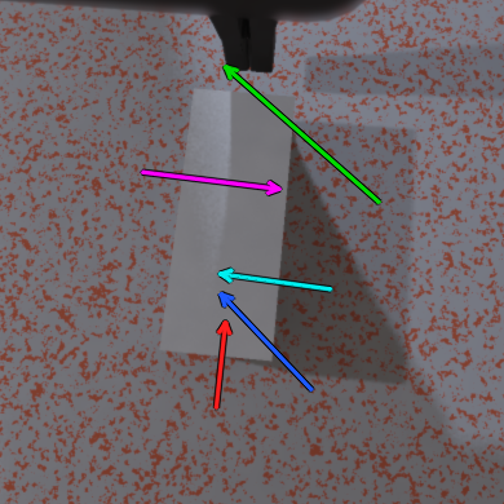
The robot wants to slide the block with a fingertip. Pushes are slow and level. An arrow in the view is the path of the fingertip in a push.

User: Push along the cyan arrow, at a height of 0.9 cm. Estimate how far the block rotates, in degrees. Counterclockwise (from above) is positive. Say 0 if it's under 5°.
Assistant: -29
